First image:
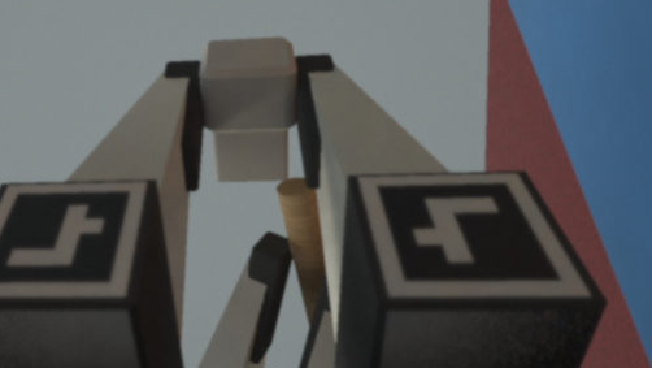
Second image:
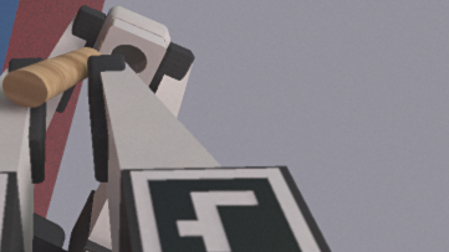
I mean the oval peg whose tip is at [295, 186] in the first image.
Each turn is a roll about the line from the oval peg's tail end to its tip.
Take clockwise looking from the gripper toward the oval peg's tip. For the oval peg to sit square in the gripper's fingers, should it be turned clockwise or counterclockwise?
Counterclockwise
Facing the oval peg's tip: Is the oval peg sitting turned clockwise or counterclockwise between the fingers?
Counterclockwise
